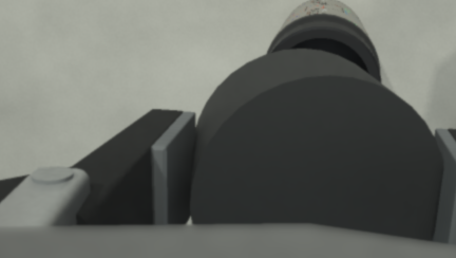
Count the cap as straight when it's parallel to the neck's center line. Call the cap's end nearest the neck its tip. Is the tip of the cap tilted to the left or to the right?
The tip is tilted to the left.
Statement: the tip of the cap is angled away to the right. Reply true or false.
false
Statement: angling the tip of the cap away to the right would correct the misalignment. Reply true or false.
true
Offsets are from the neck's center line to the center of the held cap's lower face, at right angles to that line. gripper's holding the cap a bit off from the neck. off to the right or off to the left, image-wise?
to the left
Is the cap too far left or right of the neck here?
left
